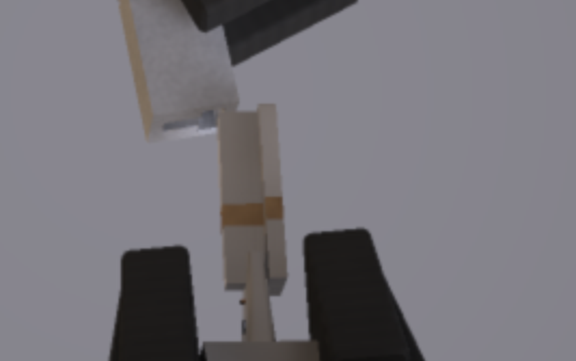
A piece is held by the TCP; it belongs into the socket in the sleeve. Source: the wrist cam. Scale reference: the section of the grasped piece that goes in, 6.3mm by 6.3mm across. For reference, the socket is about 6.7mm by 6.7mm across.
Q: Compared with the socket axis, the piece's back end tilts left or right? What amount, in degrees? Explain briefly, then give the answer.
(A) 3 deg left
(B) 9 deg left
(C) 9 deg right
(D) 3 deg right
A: Tip at x=245, y=115
20 mm back along its center line: x=254, y=286
If it were straight, that would be at x=284, y=287
The difference has a component of 29.4 px left
At about 9.36 px/mm, that's 29.4 / 9.36 = 3.1 mm
Its back end leans asin(3.1 / 20) = 9° that way, so its tip points right
Answer: B

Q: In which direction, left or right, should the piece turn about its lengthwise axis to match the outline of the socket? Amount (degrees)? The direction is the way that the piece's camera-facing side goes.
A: right, 2 deg

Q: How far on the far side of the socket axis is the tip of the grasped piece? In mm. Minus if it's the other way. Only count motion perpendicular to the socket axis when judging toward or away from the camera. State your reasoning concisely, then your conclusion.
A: Tip at x=245, y=115, socket at x=192, y=123
Gap along the axis ≈ 2.0 mm
Pushed straight in, it lands at x=241, y=99
Its miss has a component of 12.6 px to the near side
Scale that way ≈ 2.76 px/mm
Offset = 12.6 / 2.76 = 4.6 mm
Answer: -4.6

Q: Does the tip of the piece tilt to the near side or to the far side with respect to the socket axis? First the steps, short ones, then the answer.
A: If it were straight, the piece would be seen about 72° from end-on
It's seen about 65° from end-on
Its back end leans 72 - 65 = 7° to the near side, so its tip points to the far side
Answer: far side

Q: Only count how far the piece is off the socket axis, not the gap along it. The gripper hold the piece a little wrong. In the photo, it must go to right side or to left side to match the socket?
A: Left side
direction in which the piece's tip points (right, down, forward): [-0.03, -0.90, 0.43]
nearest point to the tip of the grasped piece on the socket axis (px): x=195, y=139
